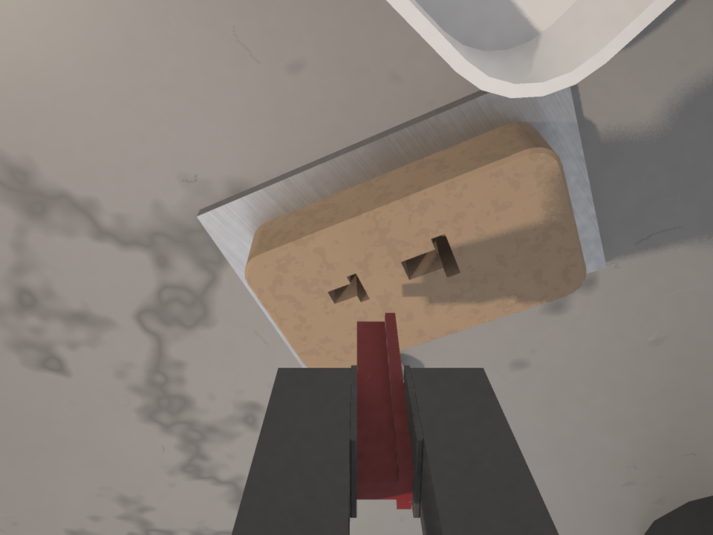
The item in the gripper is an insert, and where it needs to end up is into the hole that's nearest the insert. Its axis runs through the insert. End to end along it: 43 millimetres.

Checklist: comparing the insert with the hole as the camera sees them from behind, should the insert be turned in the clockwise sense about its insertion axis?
No
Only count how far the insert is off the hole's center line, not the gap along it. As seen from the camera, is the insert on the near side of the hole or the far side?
near
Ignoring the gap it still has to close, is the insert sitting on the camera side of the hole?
Yes
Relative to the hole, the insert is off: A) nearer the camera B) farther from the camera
A
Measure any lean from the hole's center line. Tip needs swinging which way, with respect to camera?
Toward the camera.
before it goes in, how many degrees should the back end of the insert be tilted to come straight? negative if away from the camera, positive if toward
-7°
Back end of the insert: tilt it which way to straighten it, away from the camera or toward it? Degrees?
Away from the camera, 7°
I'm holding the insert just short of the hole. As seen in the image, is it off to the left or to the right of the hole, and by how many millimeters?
To the right, 6 mm
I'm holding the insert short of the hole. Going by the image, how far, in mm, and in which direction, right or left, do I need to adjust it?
6 mm, left
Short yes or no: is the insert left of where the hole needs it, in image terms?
No
